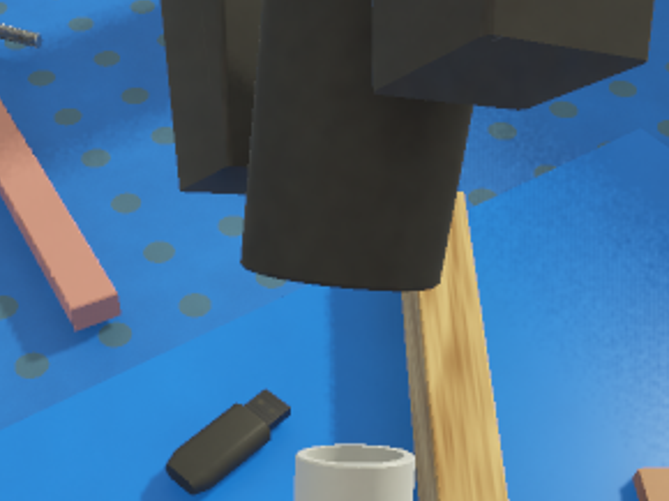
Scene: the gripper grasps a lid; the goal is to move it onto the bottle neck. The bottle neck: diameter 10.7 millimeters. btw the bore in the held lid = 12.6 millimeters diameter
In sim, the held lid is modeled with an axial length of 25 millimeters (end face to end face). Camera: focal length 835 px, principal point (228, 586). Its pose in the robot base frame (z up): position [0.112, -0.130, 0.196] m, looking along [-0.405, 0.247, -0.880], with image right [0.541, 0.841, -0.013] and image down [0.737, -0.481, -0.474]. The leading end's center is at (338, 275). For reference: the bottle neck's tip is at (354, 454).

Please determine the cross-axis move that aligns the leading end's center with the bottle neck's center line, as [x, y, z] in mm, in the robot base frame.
[0.5, 2.1, -0.7]
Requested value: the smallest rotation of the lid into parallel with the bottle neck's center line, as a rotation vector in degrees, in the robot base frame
[-1, -9, 4]
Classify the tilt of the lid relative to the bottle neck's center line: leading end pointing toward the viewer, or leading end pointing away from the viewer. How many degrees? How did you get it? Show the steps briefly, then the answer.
If it were straight, the lid would be seen about 91° from end-on
It's seen about 84° from end-on
Its rear end leans 91 - 84 = 7° toward the viewer, so its leading end points away from the viewer
Answer: 7 deg away
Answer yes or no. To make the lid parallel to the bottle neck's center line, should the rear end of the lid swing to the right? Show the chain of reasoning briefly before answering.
Leading end at (338, 275)
10 mm back along its center line: (357, 138)
If it were straight, that would be at (343, 139)
The difference has a component of 14.4 px to the right
At about 12.96 px/mm, that's 14.4 / 12.96 = 1.1 mm
Its rear end leans asin(1.1 / 10) = 6° that way, so its leading end points to the left
Answer: No
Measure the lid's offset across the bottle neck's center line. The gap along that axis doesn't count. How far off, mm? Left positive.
1.9 mm
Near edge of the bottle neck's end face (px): (355, 465)
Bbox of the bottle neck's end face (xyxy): [295, 444, 415, 465]
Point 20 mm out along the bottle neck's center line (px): (364, 210)
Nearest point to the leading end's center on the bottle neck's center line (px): (361, 275)
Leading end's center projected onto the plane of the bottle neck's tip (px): (333, 456)
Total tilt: 10 deg
